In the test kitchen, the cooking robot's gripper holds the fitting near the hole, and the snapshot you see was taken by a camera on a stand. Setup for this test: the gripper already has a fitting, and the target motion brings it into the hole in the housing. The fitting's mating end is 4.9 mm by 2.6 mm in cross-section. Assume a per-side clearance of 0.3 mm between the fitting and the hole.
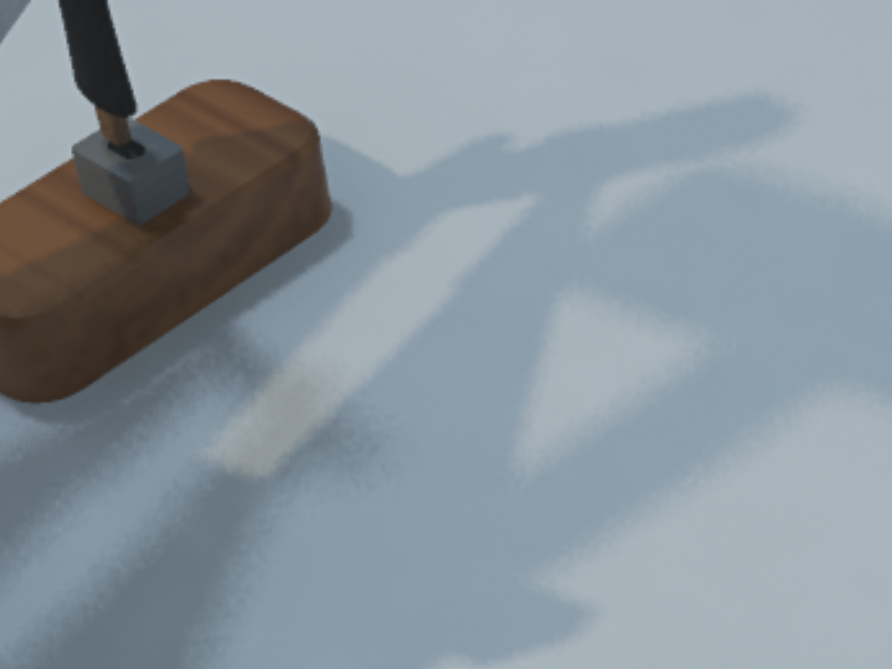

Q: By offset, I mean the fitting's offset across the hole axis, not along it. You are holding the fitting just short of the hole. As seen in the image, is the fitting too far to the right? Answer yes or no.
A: No
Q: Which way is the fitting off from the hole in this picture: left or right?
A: left
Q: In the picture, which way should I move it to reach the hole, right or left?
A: right
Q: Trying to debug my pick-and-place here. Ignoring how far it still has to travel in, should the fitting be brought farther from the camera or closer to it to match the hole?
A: Closer
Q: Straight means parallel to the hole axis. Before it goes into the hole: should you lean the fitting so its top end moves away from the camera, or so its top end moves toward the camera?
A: away
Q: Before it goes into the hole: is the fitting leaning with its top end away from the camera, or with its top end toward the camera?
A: toward
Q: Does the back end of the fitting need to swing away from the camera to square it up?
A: Yes
